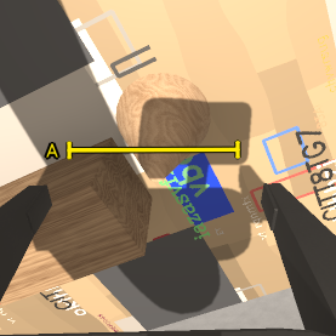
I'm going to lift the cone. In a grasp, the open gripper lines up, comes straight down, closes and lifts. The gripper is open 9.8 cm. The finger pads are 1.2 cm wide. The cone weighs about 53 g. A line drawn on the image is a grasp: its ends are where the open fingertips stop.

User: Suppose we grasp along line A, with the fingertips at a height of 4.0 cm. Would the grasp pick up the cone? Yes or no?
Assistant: Yes
